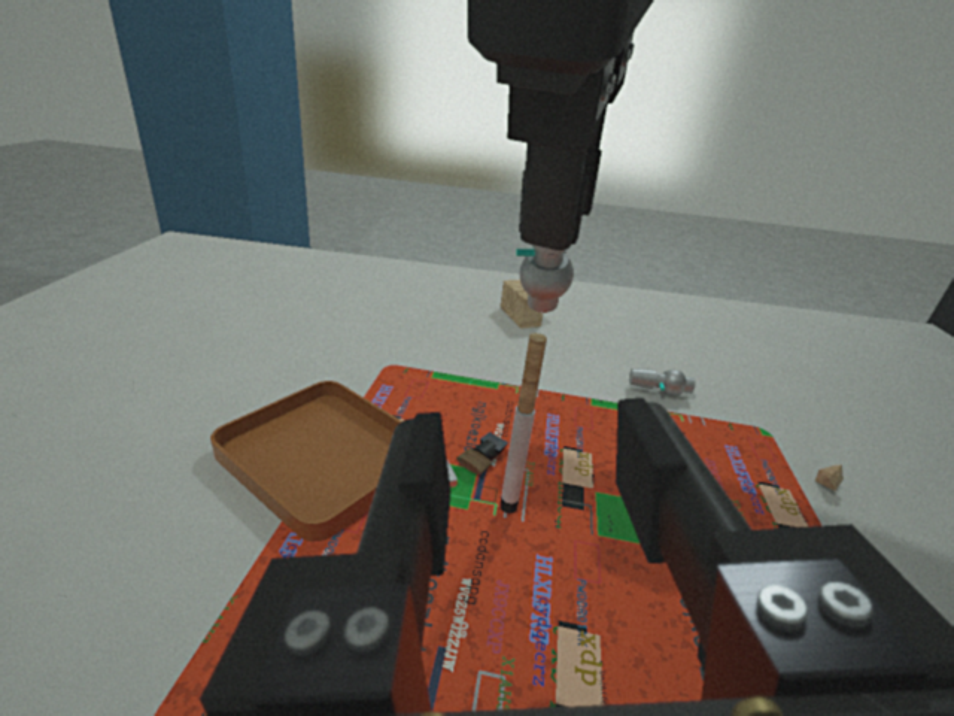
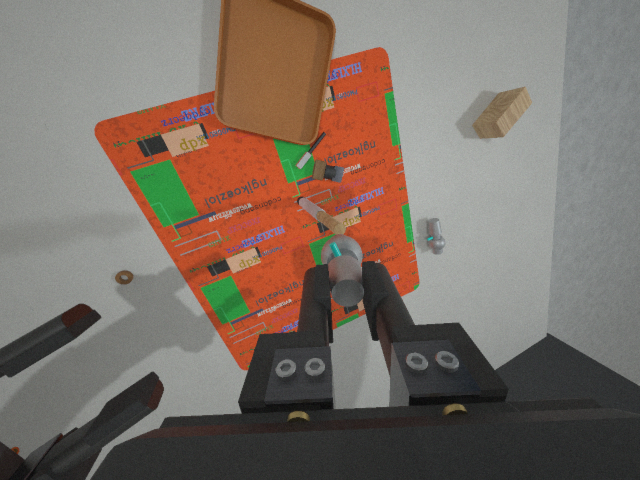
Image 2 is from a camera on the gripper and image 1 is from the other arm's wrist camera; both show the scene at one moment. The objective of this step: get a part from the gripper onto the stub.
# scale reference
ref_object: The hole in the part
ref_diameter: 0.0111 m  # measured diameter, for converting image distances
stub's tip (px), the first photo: (538, 337)
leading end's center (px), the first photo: (542, 303)
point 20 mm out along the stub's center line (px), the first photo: (543, 305)
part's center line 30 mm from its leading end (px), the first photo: (548, 256)
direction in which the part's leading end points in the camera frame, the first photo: [0.00, 0.67, 0.74]
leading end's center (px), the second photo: (339, 244)
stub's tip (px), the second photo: (340, 229)
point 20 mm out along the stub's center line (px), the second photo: (349, 237)
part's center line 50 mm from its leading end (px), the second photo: (345, 281)
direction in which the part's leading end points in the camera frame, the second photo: [0.01, -0.38, 0.92]
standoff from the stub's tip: 26.1 mm
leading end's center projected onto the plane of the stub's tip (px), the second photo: (327, 233)
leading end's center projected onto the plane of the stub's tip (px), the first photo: (535, 345)
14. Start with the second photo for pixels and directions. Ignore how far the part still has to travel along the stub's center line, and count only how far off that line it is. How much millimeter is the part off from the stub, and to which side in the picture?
10.9 mm to the left
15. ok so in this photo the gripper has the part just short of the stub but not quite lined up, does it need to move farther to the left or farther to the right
farther to the right
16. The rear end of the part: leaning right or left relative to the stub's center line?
left
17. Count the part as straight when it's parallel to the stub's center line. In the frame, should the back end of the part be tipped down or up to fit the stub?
up
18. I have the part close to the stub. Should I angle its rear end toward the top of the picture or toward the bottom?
Top
